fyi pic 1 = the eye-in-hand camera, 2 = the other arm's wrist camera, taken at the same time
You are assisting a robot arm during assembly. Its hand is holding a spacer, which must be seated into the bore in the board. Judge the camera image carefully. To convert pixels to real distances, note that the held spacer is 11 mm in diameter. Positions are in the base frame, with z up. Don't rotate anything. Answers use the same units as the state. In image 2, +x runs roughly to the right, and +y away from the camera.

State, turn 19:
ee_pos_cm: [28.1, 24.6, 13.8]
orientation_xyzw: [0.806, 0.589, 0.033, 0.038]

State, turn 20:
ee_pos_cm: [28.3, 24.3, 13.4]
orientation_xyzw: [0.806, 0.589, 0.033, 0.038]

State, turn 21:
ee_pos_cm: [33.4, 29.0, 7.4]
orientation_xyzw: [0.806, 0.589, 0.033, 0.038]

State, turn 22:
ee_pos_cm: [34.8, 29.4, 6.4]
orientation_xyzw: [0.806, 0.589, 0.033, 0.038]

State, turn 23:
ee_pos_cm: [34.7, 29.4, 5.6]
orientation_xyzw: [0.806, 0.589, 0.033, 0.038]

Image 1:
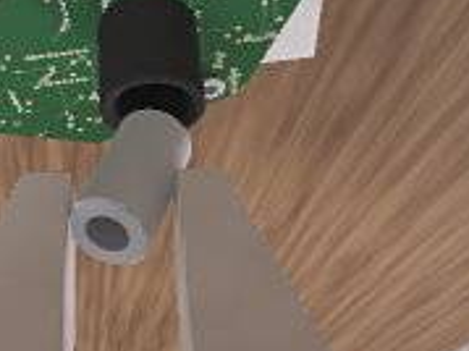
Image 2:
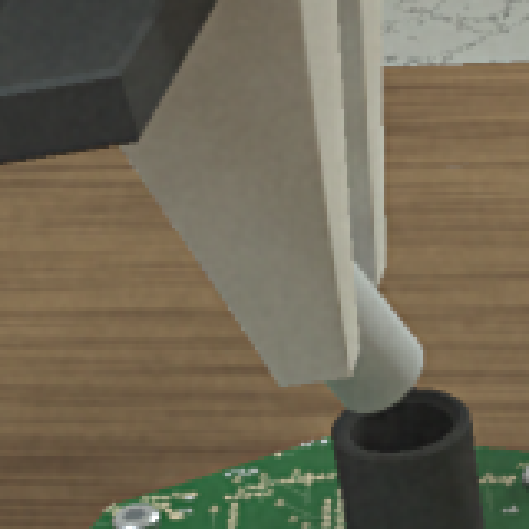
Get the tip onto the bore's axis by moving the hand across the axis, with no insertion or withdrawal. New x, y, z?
[34.8, 29.4, 5.6]
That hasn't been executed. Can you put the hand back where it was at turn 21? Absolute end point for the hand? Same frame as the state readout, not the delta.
[33.4, 29.0, 7.4]
